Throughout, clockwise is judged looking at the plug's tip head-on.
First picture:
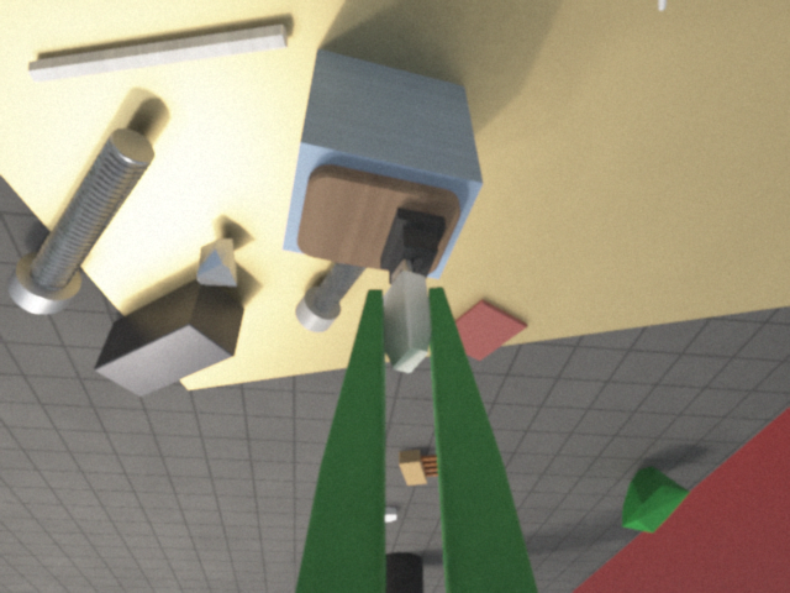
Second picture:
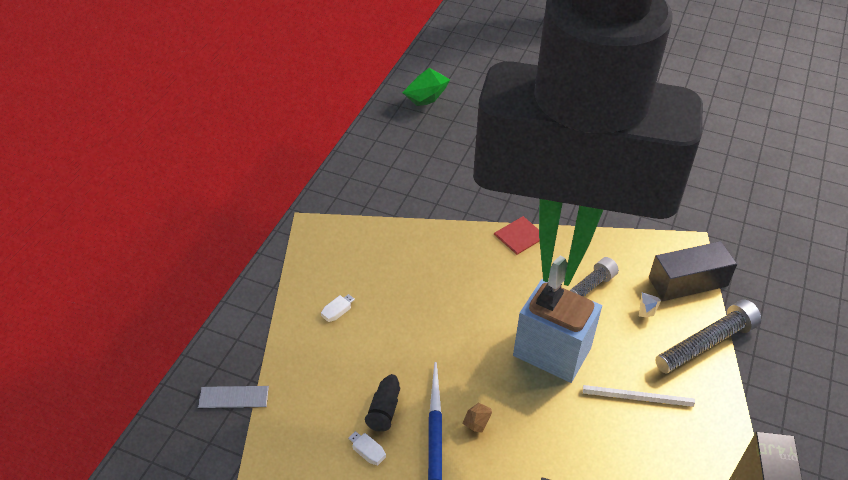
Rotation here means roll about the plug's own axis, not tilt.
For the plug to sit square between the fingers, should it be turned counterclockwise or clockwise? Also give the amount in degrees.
Clockwise, 29 degrees
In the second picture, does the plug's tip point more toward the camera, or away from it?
Away
